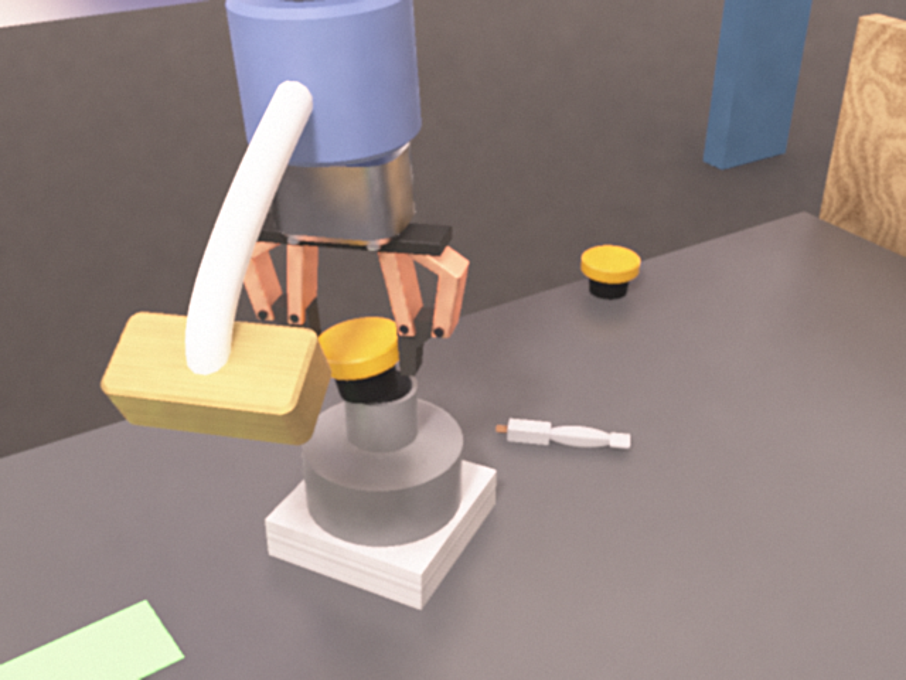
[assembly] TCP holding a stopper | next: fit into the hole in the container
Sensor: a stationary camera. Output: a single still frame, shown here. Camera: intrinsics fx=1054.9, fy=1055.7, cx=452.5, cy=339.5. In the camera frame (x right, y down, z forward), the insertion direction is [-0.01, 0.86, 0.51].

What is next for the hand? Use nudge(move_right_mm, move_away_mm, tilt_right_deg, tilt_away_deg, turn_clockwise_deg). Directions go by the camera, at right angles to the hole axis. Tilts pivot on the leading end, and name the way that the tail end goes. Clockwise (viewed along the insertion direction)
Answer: nudge(5.4, 5.1, 9, -3, 0)
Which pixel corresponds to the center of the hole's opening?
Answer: [380, 385]
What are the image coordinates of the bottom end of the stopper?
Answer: [368, 387]
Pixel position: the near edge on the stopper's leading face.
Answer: [368, 403]
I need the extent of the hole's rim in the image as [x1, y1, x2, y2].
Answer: [348, 368, 412, 403]
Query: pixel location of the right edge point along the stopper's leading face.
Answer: [397, 382]
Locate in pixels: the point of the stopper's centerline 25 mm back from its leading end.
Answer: [357, 339]
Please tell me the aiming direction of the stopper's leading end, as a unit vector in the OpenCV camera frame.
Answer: [0.16, 0.86, 0.48]
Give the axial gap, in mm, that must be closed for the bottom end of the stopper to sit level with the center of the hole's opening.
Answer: 2 mm
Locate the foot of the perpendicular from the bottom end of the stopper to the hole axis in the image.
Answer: [380, 380]
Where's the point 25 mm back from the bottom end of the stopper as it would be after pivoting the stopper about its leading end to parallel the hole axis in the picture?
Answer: [366, 339]
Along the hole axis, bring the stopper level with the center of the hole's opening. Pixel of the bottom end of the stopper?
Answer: [368, 392]
